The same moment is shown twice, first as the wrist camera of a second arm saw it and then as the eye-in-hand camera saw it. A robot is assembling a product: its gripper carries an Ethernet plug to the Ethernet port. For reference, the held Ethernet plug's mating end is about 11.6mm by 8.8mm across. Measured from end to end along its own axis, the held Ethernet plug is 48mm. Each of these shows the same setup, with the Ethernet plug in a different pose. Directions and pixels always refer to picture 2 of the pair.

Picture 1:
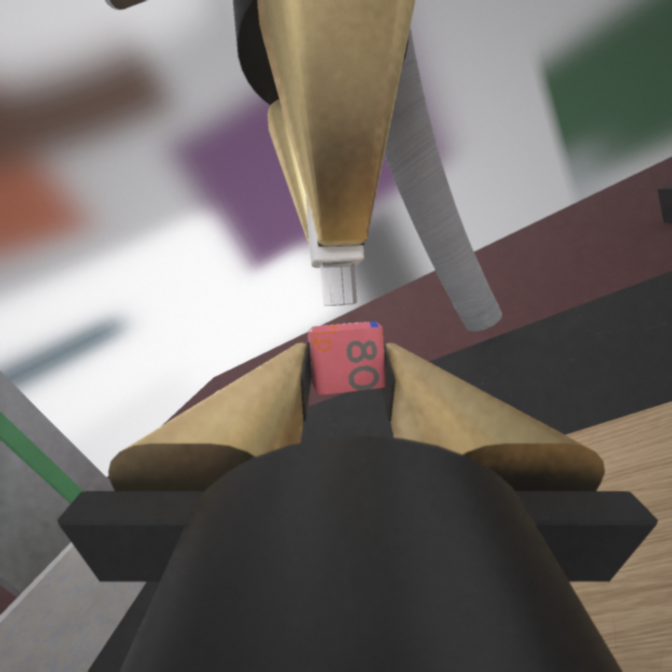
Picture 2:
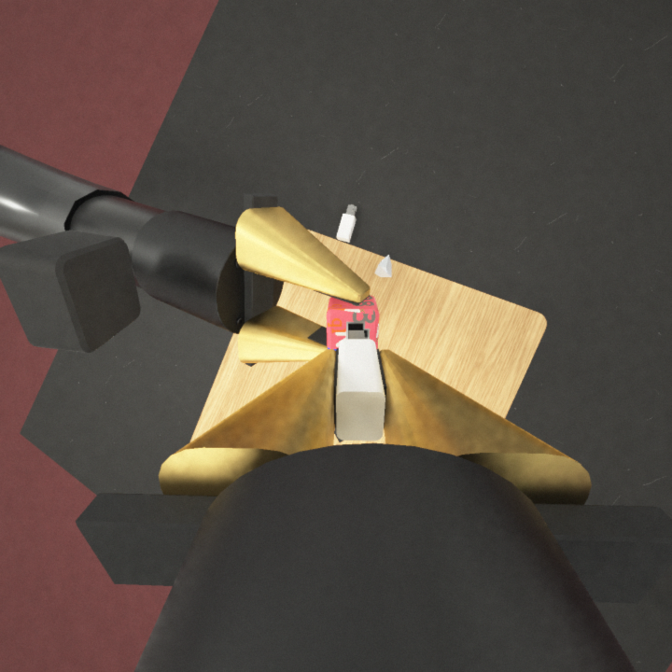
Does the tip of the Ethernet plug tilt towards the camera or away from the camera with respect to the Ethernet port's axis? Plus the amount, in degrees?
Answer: 0°
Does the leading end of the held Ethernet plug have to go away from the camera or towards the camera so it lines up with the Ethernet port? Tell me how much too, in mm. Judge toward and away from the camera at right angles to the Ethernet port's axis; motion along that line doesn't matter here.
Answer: 0.0 mm
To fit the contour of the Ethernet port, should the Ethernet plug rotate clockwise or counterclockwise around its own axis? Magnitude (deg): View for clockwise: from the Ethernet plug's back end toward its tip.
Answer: 0°
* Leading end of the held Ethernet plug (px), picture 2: [356, 342]
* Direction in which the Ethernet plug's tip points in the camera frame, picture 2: [0.04, -0.43, 0.90]

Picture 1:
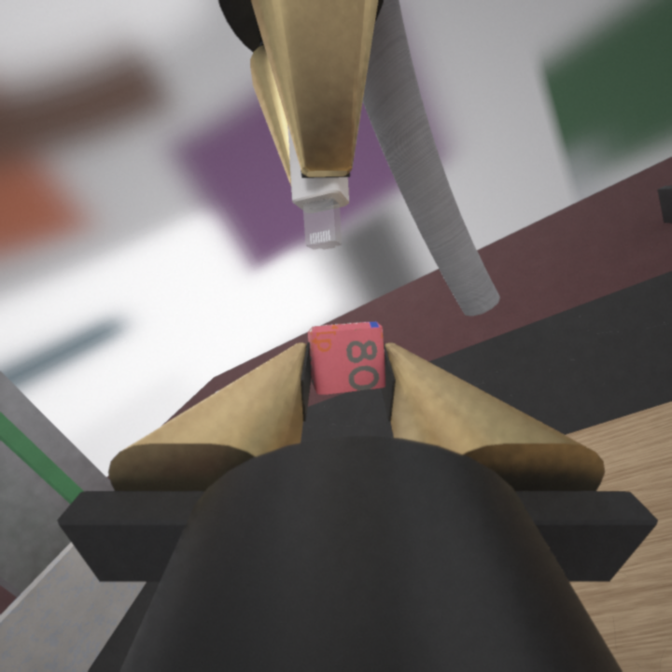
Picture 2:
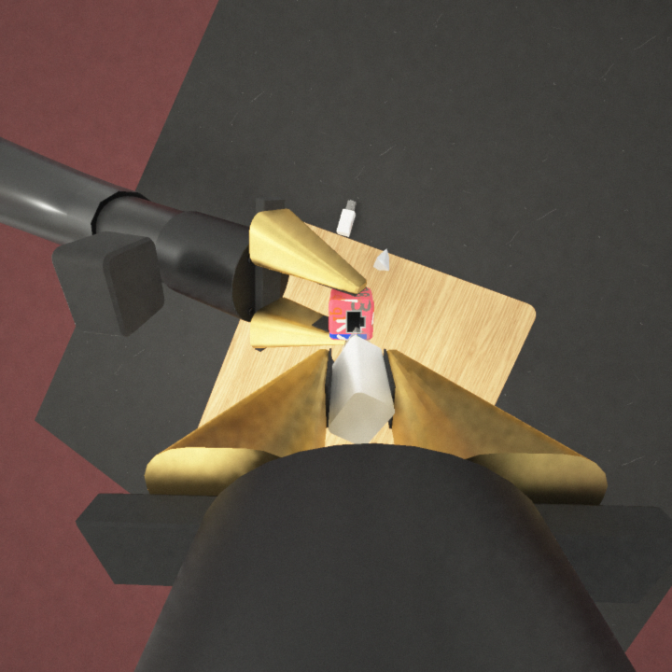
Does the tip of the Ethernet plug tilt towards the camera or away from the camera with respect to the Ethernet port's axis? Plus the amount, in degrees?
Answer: 1° towards
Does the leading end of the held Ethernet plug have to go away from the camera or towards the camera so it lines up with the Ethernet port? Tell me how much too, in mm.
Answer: 4.2 mm away
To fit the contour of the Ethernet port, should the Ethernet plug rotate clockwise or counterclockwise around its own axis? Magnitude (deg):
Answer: 31° counterclockwise
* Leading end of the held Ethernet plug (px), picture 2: [355, 340]
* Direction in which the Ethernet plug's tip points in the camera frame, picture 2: [0.03, -0.47, 0.88]
